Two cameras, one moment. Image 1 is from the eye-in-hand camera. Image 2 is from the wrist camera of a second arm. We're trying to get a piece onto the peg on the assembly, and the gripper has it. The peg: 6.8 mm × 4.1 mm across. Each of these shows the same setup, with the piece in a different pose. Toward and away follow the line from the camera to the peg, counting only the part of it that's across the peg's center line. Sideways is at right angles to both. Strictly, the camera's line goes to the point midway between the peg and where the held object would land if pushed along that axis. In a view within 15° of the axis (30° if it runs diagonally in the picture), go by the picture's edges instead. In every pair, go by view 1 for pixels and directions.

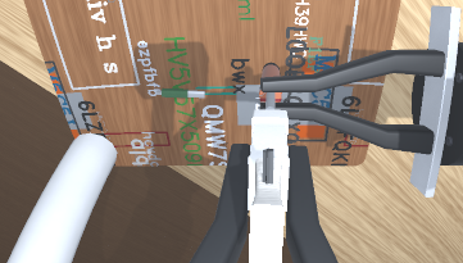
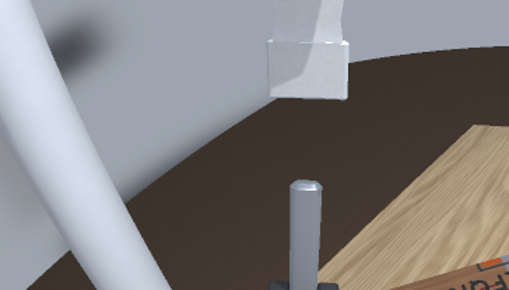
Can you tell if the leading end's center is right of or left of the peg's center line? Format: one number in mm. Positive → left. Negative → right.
0.0
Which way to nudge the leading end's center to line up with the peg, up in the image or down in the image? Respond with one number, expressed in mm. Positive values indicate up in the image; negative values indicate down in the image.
0.0
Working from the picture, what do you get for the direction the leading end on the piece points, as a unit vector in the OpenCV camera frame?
[0.07, -0.44, 0.90]

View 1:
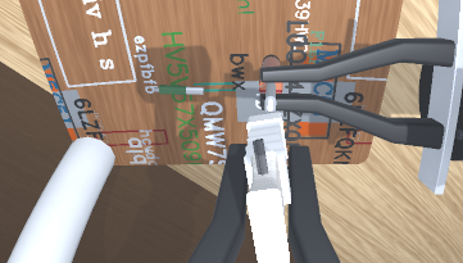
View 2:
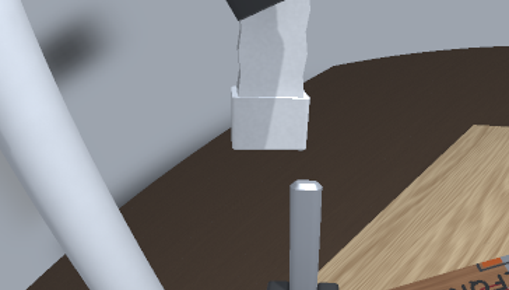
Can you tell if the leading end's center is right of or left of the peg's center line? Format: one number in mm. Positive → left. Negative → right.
+0.9
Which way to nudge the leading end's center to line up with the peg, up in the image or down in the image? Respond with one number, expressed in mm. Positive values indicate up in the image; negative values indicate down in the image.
+8.2
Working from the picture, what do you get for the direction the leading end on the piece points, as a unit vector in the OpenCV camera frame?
[0.05, -0.38, 0.92]

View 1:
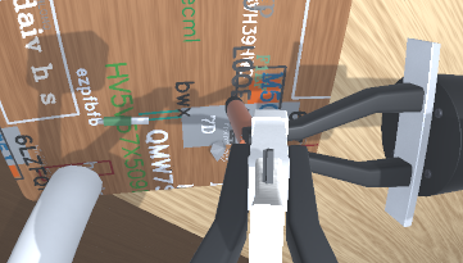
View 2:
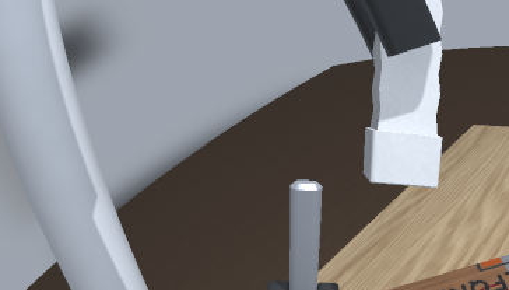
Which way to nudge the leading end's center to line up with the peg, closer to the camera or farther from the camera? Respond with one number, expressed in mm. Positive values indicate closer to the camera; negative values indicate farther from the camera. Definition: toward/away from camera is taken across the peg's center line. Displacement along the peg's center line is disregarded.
-17.7
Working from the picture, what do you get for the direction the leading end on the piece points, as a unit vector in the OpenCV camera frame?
[0.07, -0.44, 0.90]
